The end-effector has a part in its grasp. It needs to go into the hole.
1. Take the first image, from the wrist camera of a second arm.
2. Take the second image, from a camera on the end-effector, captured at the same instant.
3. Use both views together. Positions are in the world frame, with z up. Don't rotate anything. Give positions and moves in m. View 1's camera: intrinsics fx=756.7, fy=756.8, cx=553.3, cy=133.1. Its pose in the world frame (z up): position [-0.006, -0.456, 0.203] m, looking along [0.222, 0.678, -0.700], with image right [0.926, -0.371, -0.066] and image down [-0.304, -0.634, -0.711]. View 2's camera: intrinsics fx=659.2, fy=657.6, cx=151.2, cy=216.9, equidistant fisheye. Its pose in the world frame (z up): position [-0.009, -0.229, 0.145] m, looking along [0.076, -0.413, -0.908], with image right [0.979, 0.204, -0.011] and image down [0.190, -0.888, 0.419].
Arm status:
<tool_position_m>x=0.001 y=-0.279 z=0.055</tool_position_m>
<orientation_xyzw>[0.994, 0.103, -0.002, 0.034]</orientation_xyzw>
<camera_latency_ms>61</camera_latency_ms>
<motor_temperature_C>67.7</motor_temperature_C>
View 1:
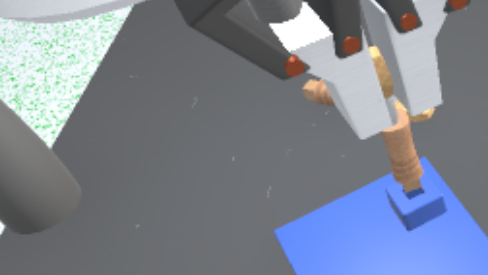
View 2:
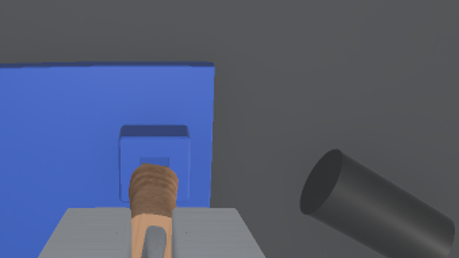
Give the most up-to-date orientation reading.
[0.994, 0.103, -0.002, 0.034]
